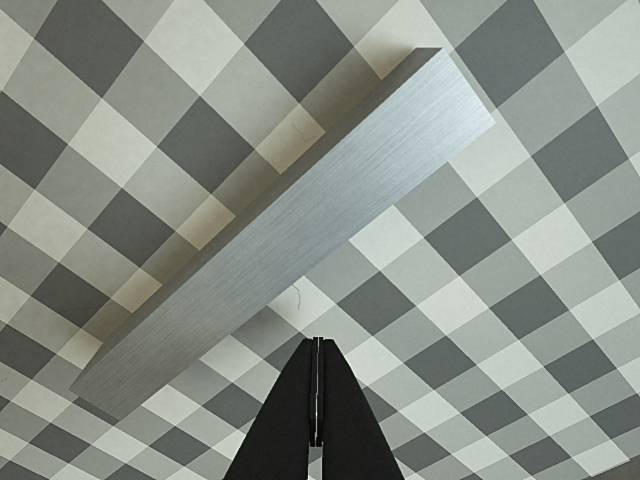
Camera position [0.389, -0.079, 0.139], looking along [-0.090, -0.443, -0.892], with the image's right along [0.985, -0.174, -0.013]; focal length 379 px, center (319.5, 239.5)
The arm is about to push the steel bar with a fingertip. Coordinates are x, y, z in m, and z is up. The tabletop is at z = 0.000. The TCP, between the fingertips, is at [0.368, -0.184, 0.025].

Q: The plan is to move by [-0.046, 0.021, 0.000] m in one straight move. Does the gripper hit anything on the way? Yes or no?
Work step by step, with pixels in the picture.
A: Path of the gripper's tip: [318, 349] to [190, 324]
Height above the table: 0.025 m to 0.025 m
After 0.027 m, a finger hits the steel bar at [226, 335].
Answer: Yes
